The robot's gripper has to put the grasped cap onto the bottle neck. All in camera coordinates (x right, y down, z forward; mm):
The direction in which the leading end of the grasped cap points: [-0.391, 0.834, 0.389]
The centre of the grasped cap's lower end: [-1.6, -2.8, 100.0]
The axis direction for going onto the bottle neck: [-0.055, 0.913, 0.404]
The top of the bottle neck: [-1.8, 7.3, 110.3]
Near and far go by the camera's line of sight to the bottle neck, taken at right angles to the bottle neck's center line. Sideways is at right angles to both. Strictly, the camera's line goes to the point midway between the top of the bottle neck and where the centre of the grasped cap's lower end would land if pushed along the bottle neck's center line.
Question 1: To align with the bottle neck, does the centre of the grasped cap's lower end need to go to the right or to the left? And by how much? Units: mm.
right, 0.5 mm

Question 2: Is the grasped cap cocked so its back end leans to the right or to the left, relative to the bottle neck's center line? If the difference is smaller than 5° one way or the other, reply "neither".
right

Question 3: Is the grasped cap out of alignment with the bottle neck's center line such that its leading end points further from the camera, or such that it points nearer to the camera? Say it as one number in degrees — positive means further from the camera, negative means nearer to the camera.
1

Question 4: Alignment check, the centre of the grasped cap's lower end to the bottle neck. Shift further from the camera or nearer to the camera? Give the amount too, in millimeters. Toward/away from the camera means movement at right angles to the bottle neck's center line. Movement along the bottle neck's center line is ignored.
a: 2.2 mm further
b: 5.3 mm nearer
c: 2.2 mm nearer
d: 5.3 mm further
d
